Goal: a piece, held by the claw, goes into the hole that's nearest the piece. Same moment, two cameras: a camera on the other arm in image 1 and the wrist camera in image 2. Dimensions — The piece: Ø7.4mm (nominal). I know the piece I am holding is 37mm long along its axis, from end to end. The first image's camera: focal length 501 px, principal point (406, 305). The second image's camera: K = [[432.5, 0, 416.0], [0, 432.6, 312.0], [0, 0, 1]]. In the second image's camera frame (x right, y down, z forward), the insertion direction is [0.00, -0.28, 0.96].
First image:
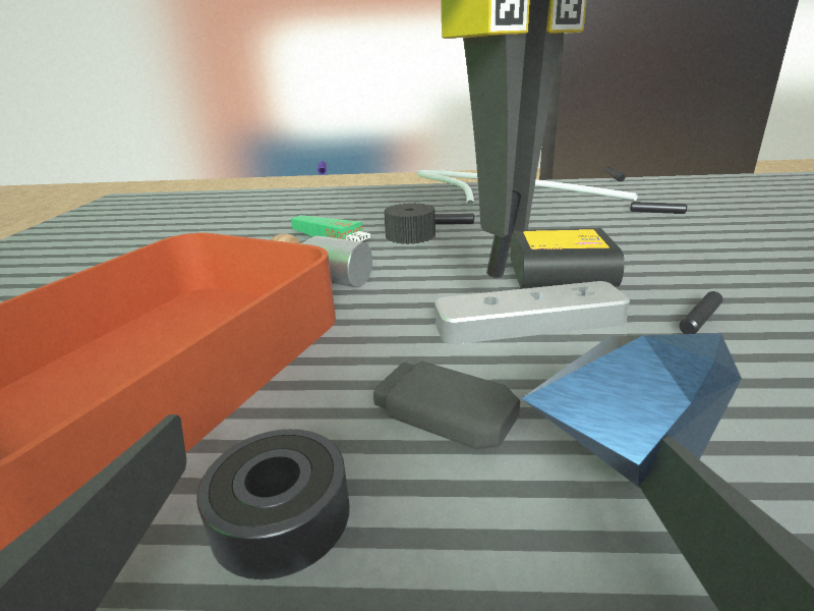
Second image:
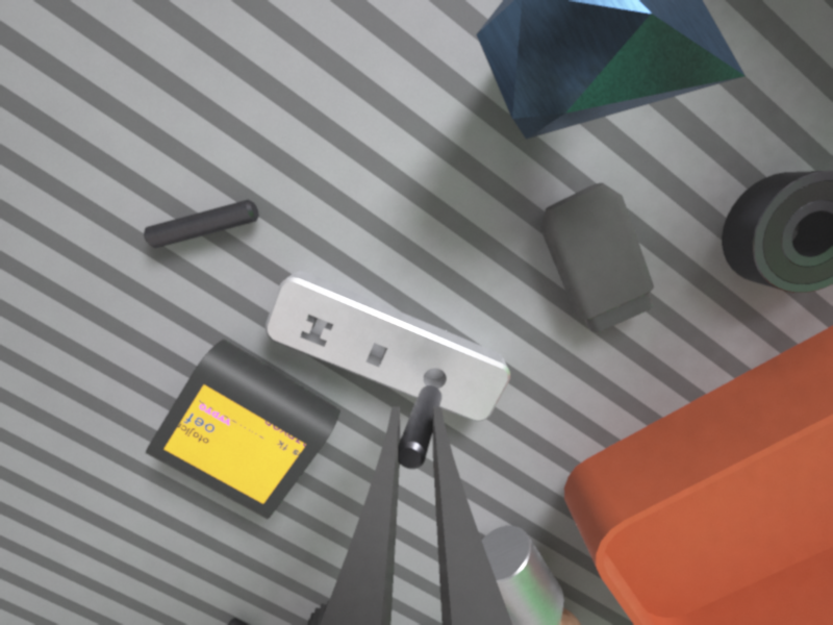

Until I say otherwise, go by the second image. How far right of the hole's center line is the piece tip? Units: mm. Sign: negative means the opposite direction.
-1.7
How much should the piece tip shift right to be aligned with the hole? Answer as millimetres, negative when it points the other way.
1.7
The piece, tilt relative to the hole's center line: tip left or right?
right
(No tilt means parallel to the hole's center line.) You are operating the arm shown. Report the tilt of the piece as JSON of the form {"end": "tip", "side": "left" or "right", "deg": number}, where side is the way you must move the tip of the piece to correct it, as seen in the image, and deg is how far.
{"end": "tip", "side": "left", "deg": 9}
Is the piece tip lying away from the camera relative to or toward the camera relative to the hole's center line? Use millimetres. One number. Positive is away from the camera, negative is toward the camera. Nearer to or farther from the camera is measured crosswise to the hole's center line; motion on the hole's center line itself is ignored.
0.2
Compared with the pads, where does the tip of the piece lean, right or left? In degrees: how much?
right, 10°
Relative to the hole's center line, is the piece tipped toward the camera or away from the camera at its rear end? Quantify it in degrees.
toward, 4°
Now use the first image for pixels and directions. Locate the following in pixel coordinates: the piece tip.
(494, 276)
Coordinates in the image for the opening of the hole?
(491, 300)
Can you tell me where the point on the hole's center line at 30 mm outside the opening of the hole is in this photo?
(493, 235)
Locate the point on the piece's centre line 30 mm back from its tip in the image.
(509, 208)
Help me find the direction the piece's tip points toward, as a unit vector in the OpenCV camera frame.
[-0.13, 0.90, 0.41]
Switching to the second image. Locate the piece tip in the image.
(430, 394)
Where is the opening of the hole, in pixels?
(434, 378)
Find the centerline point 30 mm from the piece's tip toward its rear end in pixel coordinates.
(414, 442)
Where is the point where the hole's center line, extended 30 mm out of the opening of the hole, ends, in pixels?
(439, 425)
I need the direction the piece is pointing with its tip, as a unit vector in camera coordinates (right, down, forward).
[0.17, -0.22, 0.96]
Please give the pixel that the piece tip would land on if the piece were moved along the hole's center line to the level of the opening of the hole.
(429, 379)
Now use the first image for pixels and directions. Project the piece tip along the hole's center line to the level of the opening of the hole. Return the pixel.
(493, 299)
